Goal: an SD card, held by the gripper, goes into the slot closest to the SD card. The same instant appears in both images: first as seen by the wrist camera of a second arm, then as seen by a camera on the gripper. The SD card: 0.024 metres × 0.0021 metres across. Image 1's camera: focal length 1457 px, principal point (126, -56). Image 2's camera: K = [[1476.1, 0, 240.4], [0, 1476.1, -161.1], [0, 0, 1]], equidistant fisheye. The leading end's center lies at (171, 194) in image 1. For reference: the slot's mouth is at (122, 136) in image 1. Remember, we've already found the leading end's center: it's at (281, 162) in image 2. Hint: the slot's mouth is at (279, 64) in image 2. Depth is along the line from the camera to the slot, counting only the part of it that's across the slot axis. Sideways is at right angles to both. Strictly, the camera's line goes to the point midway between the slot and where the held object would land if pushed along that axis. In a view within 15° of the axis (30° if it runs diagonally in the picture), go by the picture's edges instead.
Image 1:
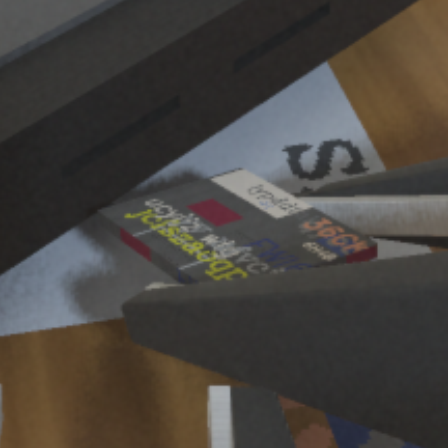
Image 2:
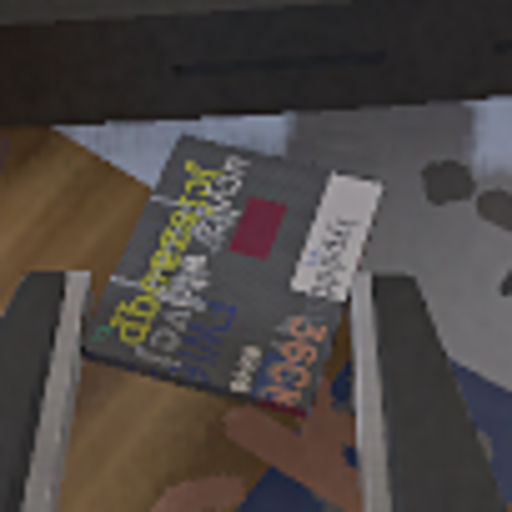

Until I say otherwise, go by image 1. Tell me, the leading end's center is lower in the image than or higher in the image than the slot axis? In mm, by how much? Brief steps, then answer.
Leading end at (171, 194), slot at (122, 136)
Gap along the axis ≈ 9.8 mm
Pushed straight in, it lands at (122, 166)
Its miss has a component of 26.9 px down in the image
Scale that way ≈ 6.87 px/mm
Offset = 26.9 / 6.87 = 3.9 mm
Answer: 3.9 mm lower
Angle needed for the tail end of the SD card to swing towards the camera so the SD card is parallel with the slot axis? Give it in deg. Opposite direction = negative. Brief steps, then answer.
If it were straight, the SD card would be seen about 57° from end-on
It's seen about 37° from end-on
Its tail end leans 57 - 37 = 20° closer to the camera, so its leading end points farther from the camera
Answer: -20
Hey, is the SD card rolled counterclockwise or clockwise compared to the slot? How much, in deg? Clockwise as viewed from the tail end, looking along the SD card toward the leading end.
7° clockwise
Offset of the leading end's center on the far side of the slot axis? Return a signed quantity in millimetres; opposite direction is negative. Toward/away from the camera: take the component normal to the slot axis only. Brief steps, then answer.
Image 1: leading end at (171, 194), slot at (122, 136)
Image 2: leading end at (281, 162), slot at (279, 64)
Let g be the gap along the axis, d the offset away from image 1's camera, and s the offset downward in image 1
s ≈ 3.9 mm
In image 1 it looks 10.0 mm out along the axis: 0.81 g + 0.59 d - 0.01 s = 10.0
In image 2 it looks 0.2 mm across the axis (right is positive): 0.77 d - 0.64 s = 0.2
Solving: g = 9.8 mm, d = 3.5 mm
Answer: 3.5
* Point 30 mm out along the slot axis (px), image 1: (282, 224)
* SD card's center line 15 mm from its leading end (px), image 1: (227, 230)
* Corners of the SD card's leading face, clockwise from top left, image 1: (96, 209), (240, 167), (241, 180), (97, 223)
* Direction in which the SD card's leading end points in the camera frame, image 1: [-0.48, -0.17, 0.86]
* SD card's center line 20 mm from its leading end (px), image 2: (228, 295)
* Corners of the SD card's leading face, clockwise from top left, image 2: (180, 132), (385, 179), (383, 191), (181, 144)
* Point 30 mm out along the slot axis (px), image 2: (279, 302)
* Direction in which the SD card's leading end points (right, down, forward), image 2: [0.30, -0.54, 0.79]
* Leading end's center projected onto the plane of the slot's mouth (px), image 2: (281, 90)
